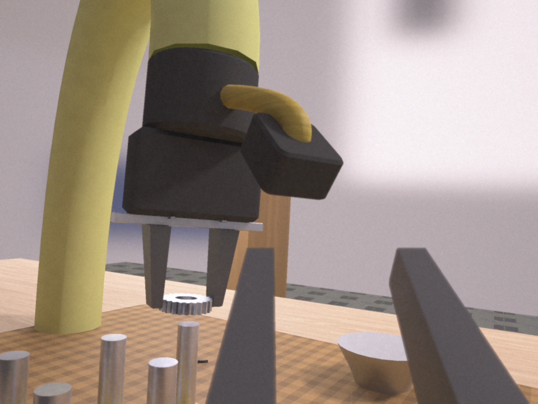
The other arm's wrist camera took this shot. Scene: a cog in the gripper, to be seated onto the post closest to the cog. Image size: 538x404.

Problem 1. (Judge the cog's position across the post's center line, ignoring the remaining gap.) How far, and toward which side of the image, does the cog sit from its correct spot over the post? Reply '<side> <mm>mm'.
left 3mm

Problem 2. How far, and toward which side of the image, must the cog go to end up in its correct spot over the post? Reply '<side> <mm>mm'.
right 3mm

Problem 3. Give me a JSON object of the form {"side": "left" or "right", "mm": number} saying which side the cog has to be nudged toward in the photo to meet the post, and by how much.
{"side": "right", "mm": 3}
